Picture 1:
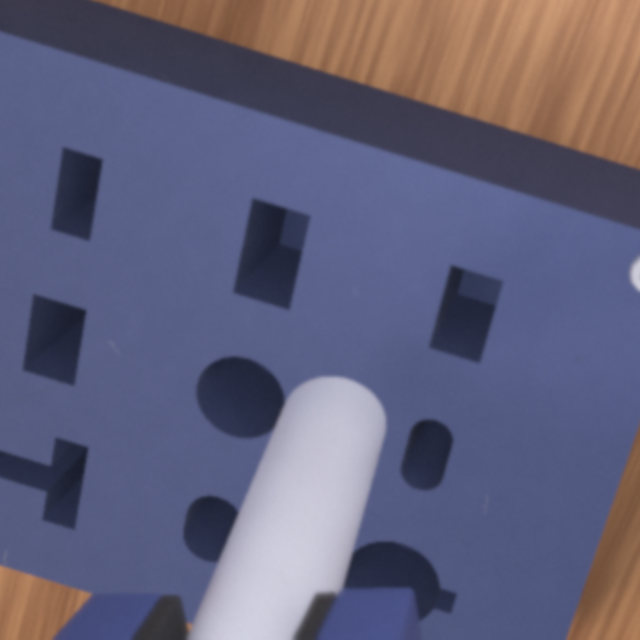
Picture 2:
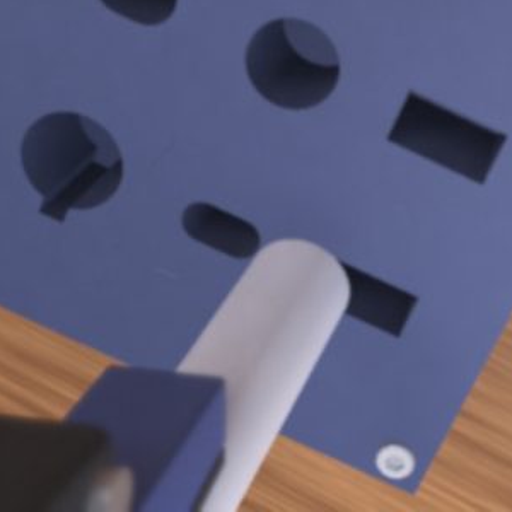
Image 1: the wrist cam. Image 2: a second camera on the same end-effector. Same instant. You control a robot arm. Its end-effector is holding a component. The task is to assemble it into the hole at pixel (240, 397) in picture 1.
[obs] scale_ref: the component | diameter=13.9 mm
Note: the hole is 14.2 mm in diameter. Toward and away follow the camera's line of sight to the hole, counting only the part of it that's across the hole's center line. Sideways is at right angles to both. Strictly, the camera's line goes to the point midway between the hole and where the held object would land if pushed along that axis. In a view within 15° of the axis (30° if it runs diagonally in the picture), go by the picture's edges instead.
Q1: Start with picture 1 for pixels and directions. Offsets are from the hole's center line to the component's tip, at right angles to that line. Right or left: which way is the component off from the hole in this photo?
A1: It's off to the right.

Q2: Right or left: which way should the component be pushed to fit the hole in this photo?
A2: It should be pushed to the left.

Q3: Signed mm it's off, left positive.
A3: -12.8 mm

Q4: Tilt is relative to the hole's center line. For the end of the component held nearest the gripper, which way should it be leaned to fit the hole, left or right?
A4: left

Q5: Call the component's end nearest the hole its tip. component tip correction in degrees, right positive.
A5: 7

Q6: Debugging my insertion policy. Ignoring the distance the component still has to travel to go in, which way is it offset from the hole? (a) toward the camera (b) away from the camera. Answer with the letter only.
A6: a

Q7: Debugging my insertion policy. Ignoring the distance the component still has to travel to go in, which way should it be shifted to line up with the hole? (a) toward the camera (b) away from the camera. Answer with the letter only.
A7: b
